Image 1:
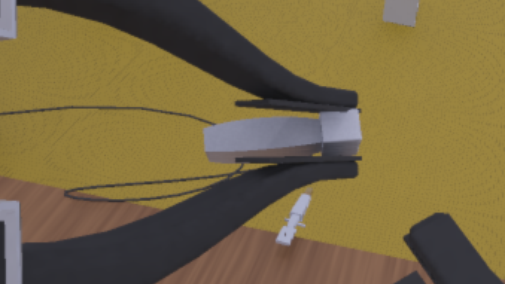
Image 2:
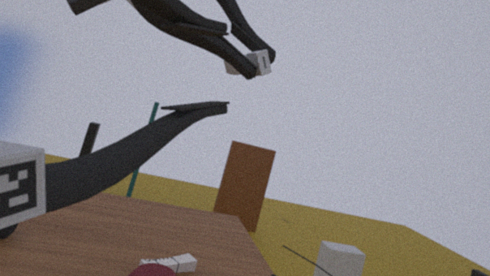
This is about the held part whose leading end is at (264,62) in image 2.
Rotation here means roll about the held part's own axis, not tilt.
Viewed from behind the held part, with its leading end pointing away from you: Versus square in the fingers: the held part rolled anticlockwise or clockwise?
anticlockwise
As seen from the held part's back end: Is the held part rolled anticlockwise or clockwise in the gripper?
anticlockwise
